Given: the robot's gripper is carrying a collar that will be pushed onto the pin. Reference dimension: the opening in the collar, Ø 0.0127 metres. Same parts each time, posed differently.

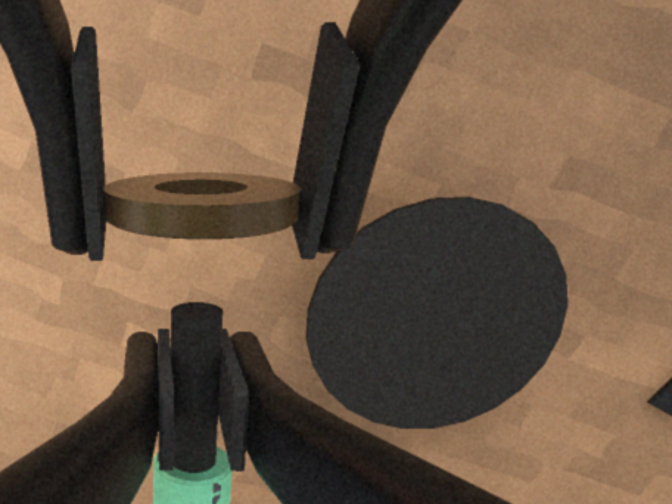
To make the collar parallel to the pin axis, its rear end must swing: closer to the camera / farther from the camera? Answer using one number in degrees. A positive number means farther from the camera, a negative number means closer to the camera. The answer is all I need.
0.0
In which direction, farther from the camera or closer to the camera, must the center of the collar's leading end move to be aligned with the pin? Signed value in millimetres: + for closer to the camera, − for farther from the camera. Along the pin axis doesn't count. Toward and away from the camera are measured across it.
0.0
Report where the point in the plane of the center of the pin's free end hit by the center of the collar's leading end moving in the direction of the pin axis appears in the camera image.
(197, 310)

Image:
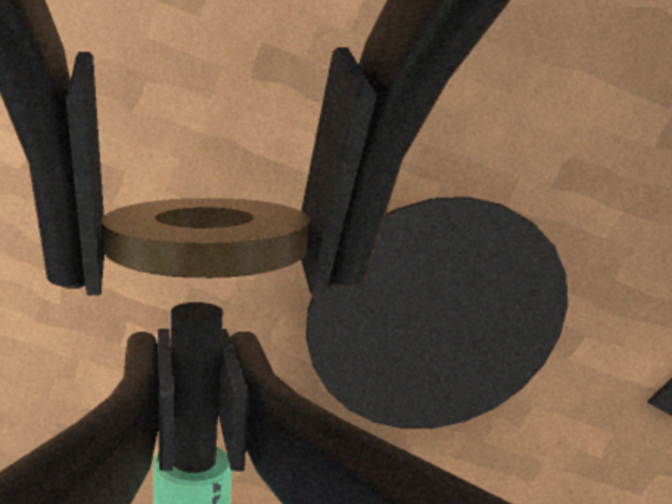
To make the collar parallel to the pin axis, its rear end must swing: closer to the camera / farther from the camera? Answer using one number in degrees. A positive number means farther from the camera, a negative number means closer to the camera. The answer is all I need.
0.3
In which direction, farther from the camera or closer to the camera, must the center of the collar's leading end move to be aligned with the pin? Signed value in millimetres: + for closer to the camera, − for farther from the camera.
-6.1
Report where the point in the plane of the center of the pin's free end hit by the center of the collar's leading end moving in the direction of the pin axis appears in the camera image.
(200, 326)

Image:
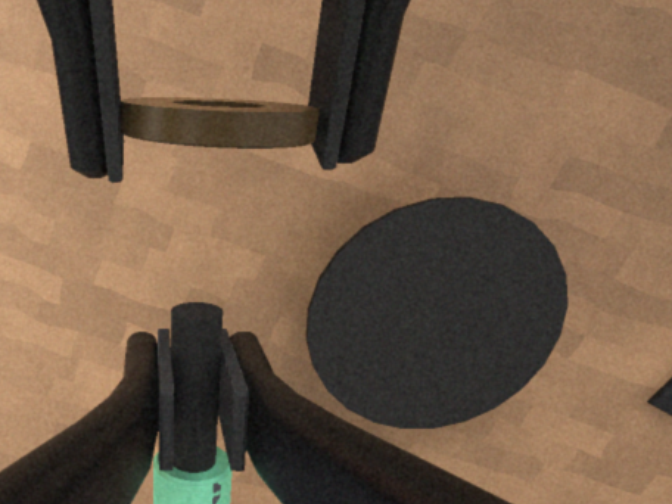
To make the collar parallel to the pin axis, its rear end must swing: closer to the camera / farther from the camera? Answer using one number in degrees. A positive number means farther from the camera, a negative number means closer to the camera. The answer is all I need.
1.0
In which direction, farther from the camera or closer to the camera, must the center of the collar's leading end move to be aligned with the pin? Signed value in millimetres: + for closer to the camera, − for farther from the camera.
4.0
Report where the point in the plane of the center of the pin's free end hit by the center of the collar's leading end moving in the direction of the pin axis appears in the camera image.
(209, 301)

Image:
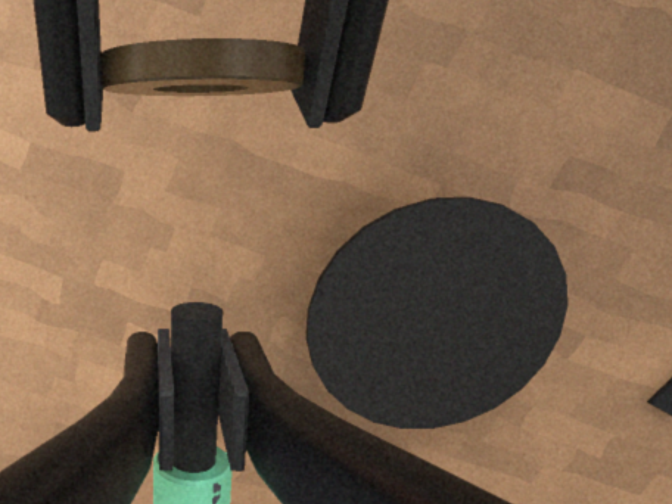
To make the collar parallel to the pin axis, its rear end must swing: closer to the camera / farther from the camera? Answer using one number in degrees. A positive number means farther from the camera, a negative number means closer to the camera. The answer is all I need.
-5.6
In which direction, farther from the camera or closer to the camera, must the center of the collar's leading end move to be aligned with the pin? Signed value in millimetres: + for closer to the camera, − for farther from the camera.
3.4
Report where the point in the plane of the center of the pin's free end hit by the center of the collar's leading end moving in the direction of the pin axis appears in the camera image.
(194, 302)

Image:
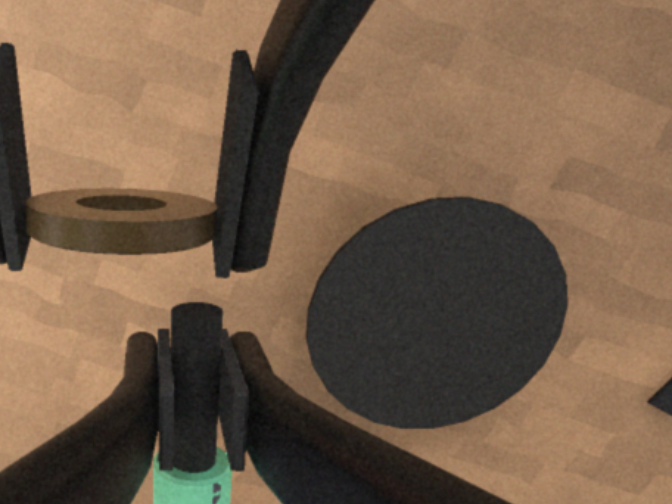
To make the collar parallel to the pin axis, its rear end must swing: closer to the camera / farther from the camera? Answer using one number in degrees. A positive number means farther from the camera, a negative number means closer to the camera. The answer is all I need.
-1.1
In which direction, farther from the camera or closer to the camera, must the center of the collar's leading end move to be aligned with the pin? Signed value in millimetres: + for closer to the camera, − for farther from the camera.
0.4
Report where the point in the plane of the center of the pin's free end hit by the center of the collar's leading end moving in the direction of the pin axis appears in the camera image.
(122, 309)

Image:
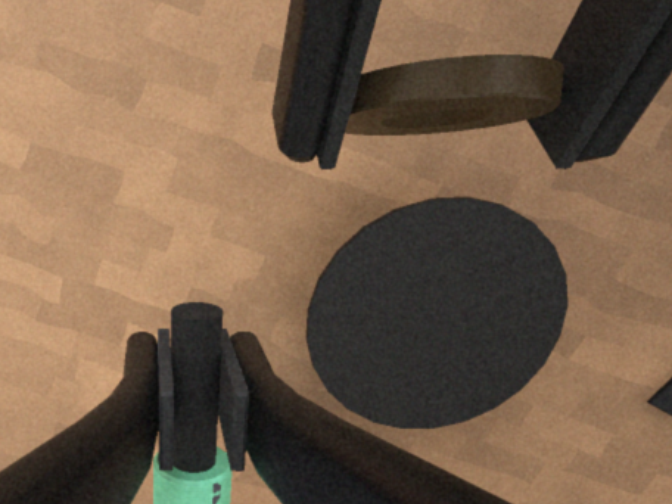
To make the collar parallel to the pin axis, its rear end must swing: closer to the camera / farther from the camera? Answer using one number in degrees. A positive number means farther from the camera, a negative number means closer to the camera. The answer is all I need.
-13.0
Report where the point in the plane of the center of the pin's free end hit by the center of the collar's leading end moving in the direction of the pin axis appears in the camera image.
(400, 312)

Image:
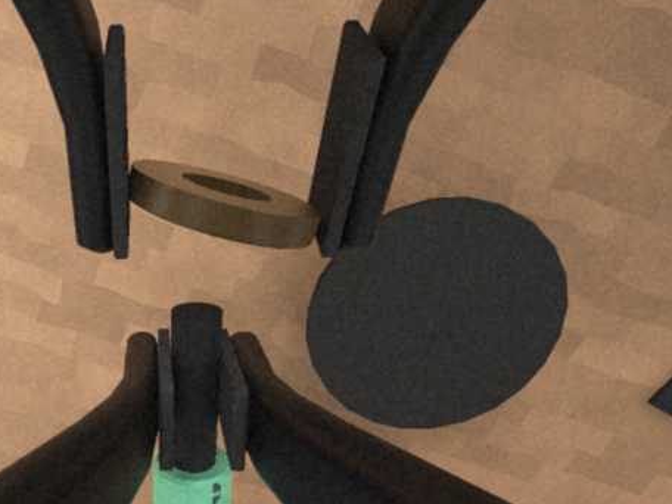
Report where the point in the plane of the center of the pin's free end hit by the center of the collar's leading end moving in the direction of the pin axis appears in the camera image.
(214, 310)
